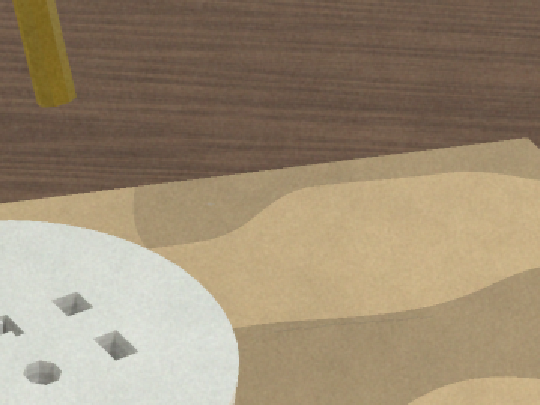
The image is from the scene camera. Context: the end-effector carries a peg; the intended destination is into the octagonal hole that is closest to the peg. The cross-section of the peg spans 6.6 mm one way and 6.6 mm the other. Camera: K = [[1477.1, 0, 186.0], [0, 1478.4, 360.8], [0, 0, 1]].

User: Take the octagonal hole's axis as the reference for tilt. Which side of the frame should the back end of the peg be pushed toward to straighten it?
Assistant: Right

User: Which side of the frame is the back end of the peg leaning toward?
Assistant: Left

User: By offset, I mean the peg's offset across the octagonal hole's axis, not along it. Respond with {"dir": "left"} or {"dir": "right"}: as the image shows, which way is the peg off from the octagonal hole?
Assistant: {"dir": "right"}

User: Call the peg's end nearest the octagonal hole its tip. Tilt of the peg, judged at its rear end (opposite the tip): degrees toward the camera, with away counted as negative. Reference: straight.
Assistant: -10.2°

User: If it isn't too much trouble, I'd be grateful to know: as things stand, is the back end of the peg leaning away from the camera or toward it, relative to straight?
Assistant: Away

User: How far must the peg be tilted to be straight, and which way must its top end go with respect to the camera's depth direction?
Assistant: 10.2 degrees, top end toward the camera

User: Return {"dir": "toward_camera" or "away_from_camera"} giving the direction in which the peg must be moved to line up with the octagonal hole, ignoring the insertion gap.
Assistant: {"dir": "toward_camera"}

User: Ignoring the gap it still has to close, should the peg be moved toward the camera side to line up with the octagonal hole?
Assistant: Yes
